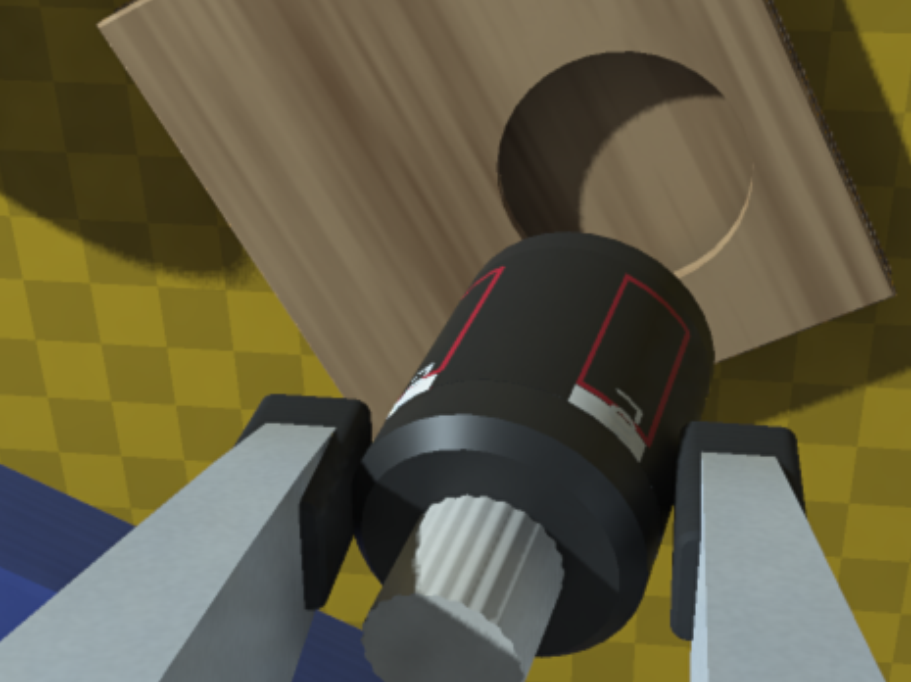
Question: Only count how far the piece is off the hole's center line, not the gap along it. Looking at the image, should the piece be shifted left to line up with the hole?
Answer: No

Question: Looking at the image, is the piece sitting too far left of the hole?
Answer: Yes

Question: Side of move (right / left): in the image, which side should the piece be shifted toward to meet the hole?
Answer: Right

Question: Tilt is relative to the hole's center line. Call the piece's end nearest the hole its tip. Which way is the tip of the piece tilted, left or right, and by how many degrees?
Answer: Right, 10 degrees

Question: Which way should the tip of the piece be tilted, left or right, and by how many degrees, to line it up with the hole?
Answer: Left, 10 degrees

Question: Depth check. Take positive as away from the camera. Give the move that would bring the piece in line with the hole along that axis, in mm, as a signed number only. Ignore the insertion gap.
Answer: -4.7

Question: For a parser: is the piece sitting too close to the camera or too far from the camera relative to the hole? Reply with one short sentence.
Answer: It is too far from the camera.

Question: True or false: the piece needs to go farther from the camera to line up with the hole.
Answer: False

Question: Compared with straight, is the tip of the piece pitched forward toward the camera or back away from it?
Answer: The tip is pitched forward toward the camera.

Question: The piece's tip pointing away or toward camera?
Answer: toward
